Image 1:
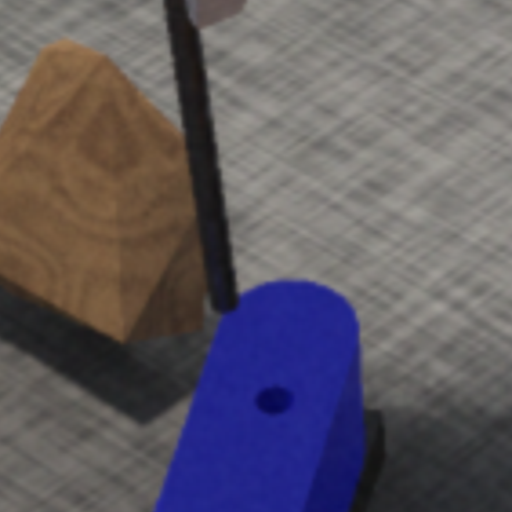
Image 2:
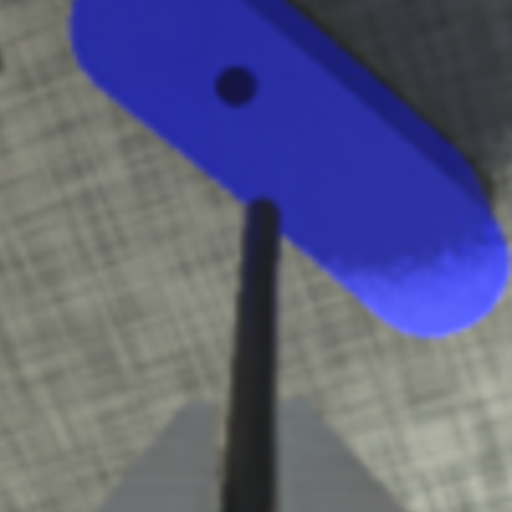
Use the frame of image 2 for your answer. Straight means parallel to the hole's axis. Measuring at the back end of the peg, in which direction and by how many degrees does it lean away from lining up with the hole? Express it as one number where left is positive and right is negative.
+2°
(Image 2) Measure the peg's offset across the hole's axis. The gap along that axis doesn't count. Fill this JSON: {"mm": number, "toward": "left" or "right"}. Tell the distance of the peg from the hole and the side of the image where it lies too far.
{"mm": 2.4, "toward": "right"}
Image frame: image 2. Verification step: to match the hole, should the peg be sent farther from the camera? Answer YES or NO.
NO
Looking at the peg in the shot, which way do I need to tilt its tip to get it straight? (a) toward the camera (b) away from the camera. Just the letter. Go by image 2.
b
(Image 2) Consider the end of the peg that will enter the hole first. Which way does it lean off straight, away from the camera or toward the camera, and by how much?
Toward the camera, 2°
